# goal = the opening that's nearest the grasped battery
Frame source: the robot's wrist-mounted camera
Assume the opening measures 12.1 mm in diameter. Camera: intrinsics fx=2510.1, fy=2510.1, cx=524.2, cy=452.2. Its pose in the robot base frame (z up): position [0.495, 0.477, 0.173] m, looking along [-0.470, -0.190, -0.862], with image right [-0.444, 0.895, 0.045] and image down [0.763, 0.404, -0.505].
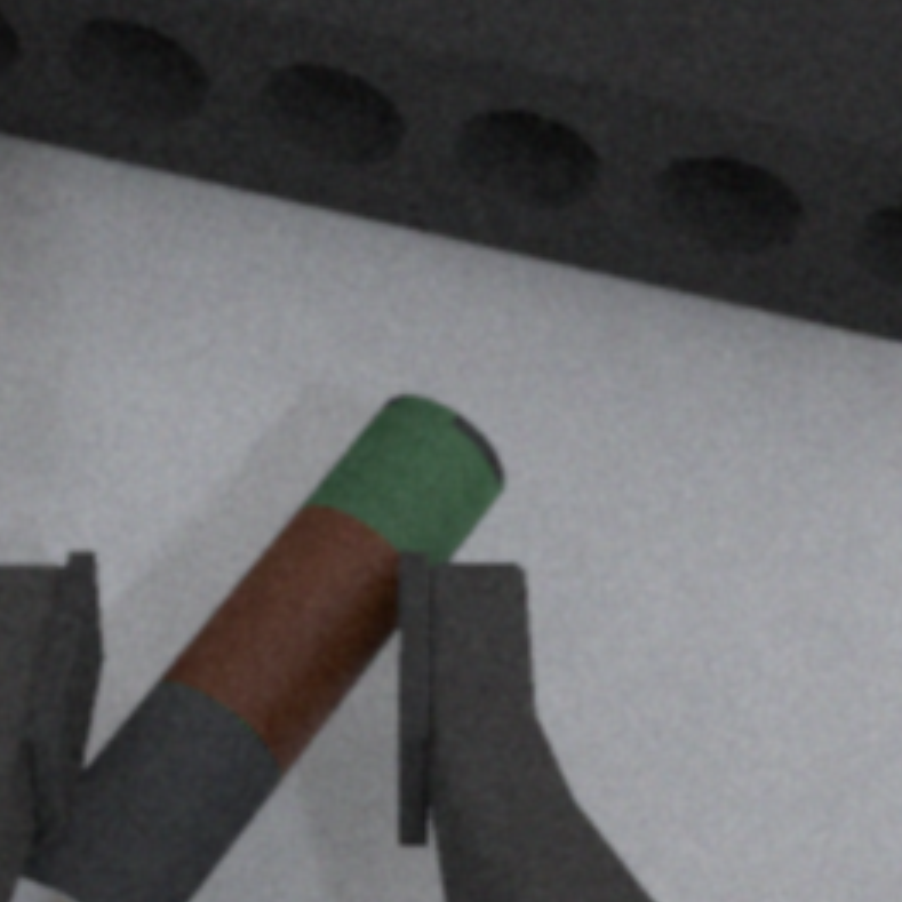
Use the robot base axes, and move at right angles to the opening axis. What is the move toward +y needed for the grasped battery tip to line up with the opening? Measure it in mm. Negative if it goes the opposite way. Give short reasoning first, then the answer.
Move to the right ≈ -0.5 mm, along [-0.21, 0.97, -0.14]
Move away from the viewer ≈ 3.6 mm, along [0.03, -0.13, -0.99]
y: -0.5 × 0.97 + 3.6 × -0.13 = -1.0 mm
=> -1.0

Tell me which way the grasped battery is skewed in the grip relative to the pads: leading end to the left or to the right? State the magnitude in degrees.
33° right

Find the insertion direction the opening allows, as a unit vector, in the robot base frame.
[-0.98, -0.21, 0.00]

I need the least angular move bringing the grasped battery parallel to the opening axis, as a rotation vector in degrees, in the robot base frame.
[-1, 5, 18]

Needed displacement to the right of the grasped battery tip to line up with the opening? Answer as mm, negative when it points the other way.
-0.5

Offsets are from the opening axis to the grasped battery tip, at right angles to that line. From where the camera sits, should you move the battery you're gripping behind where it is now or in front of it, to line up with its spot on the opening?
Behind

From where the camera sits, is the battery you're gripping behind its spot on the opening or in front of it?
In front

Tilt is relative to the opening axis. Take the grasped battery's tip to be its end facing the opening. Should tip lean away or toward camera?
toward

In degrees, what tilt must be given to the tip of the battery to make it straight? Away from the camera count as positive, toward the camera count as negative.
-3°

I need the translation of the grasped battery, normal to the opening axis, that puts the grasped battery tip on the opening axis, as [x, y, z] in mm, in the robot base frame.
[0.2, -0.9, -3.5]

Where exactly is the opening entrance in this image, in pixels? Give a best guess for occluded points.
(528, 160)

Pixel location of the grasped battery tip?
(445, 445)

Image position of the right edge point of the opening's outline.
(601, 183)

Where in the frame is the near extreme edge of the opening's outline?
(542, 115)

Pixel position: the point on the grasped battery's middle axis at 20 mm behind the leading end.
(285, 648)

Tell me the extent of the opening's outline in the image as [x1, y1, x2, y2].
[453, 109, 603, 209]

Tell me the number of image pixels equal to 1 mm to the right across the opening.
12.9

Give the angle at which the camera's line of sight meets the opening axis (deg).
54

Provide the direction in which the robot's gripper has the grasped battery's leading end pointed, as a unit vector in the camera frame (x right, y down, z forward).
[0.52, -0.68, 0.52]

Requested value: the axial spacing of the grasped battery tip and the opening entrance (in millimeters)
28.6

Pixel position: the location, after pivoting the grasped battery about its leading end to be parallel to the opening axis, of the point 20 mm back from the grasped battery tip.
(368, 694)

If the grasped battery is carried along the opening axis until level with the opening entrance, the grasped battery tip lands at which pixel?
(542, 135)

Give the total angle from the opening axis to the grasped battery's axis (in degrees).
18
